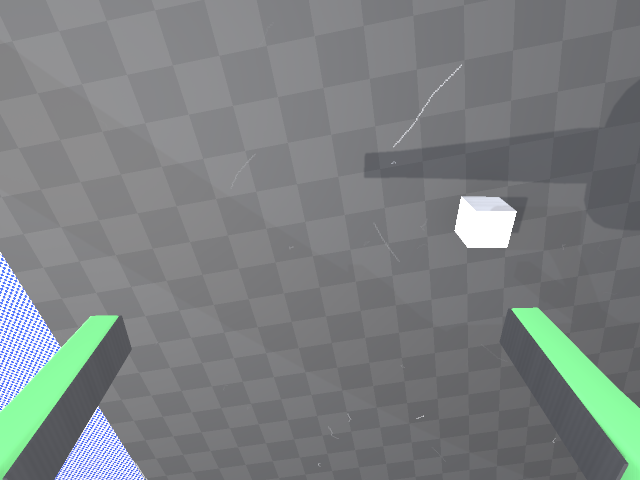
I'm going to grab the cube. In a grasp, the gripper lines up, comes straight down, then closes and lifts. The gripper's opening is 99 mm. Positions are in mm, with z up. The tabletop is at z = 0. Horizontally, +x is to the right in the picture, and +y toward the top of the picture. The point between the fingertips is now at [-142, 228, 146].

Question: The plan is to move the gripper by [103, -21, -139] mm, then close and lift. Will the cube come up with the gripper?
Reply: Yes

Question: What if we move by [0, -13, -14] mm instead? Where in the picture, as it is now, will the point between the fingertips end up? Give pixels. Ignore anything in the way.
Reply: [316, 331]

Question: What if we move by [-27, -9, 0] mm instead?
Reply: [217, 355]

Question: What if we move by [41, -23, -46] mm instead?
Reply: [417, 298]

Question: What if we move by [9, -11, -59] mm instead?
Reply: [336, 257]
